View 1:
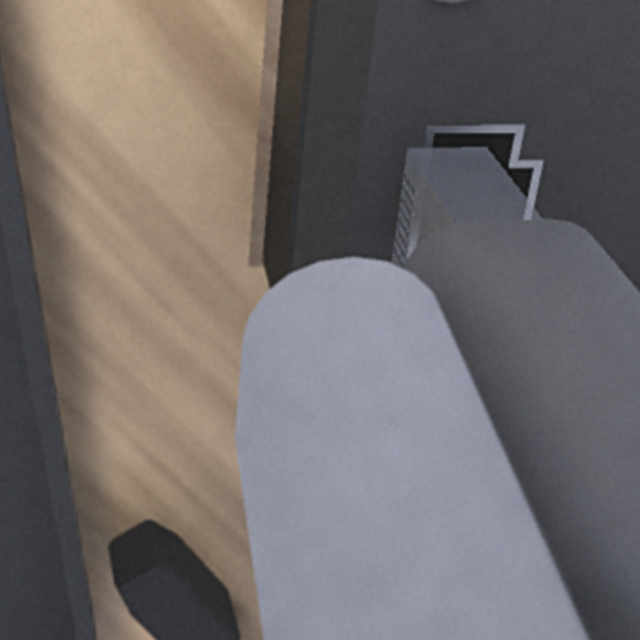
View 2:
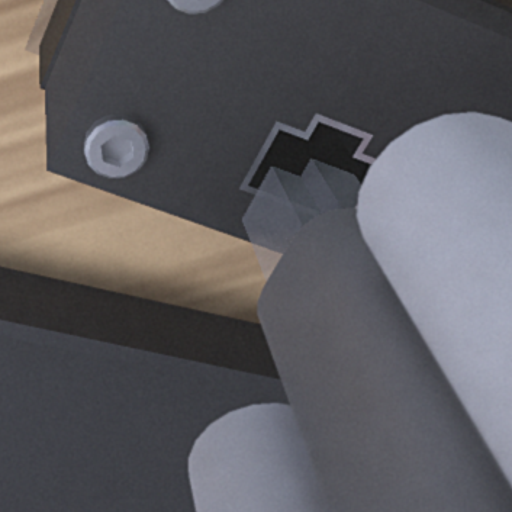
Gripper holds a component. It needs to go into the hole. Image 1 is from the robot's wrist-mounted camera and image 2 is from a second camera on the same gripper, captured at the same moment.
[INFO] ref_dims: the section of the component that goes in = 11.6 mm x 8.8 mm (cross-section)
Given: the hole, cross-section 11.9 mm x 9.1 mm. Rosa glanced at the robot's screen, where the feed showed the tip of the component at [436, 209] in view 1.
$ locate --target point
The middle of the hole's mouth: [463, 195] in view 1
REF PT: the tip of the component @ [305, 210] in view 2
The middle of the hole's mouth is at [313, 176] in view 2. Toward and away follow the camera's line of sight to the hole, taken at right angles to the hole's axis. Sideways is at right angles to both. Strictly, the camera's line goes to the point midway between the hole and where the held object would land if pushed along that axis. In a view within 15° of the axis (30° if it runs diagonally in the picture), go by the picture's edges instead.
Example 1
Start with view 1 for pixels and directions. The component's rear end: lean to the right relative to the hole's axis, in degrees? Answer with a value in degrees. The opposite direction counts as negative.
1
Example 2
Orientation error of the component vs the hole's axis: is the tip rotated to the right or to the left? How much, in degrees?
left, 1°
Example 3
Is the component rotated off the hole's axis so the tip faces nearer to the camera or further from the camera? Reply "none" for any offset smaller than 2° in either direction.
none
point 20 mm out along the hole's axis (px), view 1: [541, 322]
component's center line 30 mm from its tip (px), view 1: [569, 425]
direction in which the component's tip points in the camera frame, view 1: [-0.03, -0.49, 0.87]
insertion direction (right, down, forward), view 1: [-0.01, -0.51, 0.86]
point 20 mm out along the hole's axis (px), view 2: [372, 277]
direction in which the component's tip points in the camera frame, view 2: [0.02, -0.49, 0.87]
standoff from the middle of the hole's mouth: 2 mm
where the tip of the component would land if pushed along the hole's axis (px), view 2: [300, 200]
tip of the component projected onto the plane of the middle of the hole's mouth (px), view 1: [429, 196]
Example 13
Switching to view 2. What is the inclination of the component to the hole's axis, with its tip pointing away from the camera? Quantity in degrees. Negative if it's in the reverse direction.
1
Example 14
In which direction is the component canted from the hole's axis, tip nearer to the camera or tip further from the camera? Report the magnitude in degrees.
further, 1°
